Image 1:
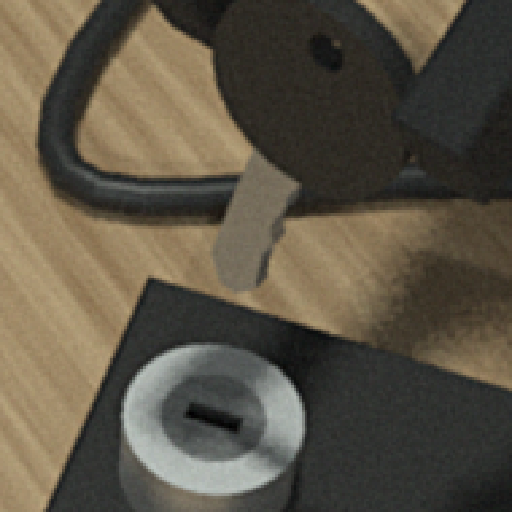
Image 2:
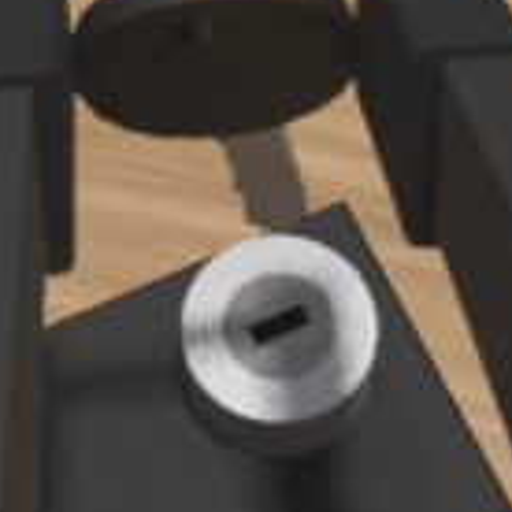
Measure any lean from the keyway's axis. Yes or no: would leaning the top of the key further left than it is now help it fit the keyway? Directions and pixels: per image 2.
no
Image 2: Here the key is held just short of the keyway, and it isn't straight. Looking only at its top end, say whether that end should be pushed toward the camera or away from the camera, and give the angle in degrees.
Away from the camera, 3°
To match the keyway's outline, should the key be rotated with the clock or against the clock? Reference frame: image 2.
against
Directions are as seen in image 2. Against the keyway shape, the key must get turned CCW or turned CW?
CCW
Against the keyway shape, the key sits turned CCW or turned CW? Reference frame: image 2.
CW
